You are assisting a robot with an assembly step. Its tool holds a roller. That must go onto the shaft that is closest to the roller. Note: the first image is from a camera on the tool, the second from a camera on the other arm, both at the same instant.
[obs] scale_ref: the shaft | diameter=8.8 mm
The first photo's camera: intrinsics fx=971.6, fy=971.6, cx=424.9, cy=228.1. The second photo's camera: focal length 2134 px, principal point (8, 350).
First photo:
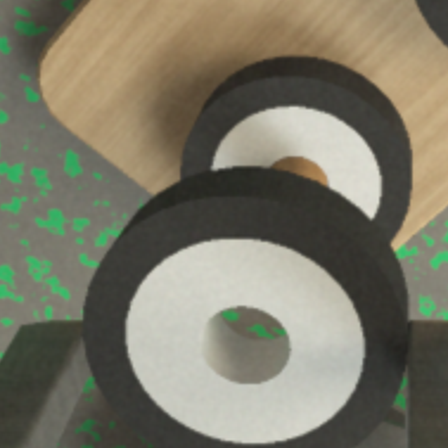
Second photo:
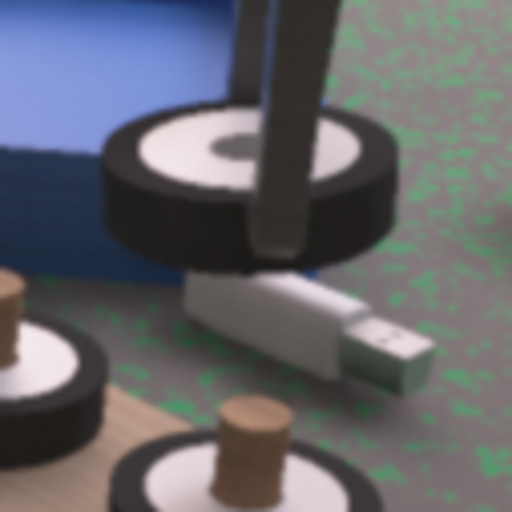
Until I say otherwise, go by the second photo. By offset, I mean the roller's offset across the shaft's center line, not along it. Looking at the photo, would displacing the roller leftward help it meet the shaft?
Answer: No

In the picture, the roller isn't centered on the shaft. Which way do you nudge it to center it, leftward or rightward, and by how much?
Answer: Rightward, 3.7 mm

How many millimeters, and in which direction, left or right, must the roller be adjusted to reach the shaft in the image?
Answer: 3.7 mm, right

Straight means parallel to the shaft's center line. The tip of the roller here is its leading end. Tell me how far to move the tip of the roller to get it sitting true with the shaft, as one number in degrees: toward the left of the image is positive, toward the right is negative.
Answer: 6°

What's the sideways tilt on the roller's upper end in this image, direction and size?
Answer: Left, 6°
